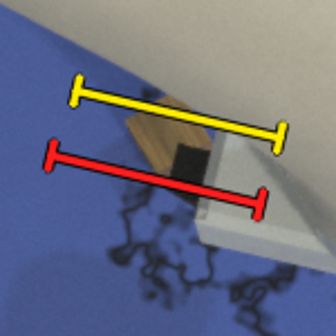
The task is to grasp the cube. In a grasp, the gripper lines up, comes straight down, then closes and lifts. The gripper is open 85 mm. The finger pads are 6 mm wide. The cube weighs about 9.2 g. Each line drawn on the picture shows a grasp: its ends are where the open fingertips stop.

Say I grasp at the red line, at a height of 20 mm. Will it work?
No.
